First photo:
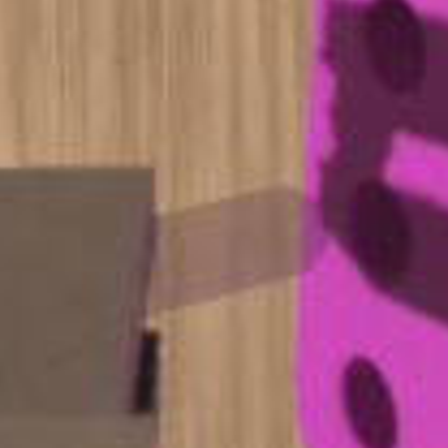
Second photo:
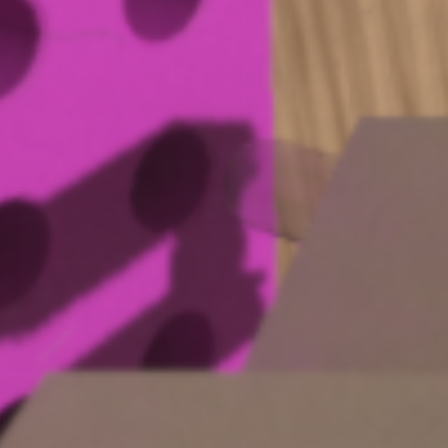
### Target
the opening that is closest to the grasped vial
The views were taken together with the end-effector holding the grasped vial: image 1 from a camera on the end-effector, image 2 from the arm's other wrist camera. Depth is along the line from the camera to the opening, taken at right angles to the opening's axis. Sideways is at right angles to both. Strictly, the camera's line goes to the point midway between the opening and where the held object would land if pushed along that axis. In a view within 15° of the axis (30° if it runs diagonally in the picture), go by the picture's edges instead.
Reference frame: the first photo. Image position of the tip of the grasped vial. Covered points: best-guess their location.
(319,222)
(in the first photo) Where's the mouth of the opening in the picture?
(377,231)
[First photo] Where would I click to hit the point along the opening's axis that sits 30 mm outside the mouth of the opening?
(76,298)
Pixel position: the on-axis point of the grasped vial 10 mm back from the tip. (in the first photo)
(224,247)
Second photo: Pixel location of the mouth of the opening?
(175,182)
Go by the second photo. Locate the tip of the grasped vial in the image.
(237,174)
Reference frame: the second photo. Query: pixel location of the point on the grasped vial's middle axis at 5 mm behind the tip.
(277,186)
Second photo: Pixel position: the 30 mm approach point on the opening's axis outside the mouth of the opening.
(437,279)
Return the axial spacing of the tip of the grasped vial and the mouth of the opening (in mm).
3.5
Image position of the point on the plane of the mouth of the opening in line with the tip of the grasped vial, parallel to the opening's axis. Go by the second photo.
(209,164)
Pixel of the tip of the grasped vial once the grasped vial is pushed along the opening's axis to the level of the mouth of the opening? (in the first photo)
(351,215)
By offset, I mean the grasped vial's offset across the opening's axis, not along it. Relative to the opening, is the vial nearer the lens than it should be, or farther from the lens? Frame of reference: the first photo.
Farther
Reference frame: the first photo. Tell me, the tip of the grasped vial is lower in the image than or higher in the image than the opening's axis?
Higher
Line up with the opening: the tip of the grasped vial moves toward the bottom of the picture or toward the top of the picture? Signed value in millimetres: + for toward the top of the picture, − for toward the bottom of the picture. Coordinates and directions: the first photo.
-1.9
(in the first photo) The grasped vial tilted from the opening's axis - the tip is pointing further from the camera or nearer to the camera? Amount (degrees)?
1 degree nearer
